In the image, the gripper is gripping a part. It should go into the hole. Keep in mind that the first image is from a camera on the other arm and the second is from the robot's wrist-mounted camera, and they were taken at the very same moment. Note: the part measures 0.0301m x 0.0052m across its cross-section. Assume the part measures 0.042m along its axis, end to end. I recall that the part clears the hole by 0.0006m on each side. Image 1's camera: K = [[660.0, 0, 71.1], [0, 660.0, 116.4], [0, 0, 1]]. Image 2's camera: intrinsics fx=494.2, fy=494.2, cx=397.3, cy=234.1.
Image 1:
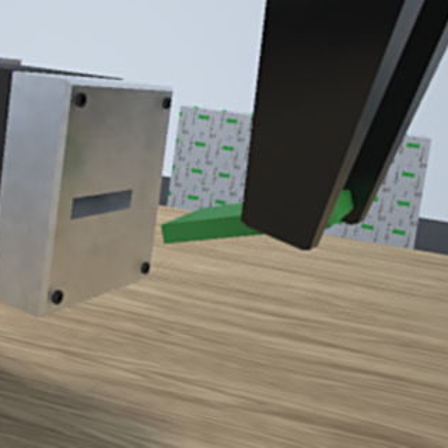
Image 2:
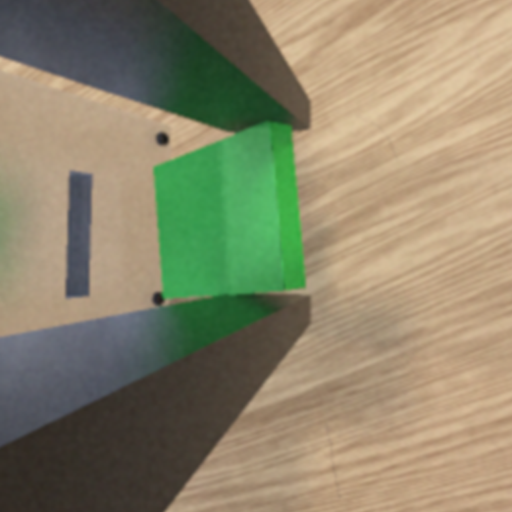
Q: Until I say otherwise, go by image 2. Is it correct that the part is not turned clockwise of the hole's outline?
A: Yes
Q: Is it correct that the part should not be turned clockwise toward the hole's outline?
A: No
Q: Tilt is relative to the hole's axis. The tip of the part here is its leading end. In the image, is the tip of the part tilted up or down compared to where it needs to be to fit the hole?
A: down
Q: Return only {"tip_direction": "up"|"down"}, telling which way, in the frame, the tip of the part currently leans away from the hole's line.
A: {"tip_direction": "down"}
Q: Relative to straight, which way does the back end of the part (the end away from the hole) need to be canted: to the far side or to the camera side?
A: Far side
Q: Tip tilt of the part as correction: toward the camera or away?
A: As correction, the tip should be tilted 19° toward the camera.
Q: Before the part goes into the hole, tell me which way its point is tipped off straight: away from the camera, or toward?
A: Away
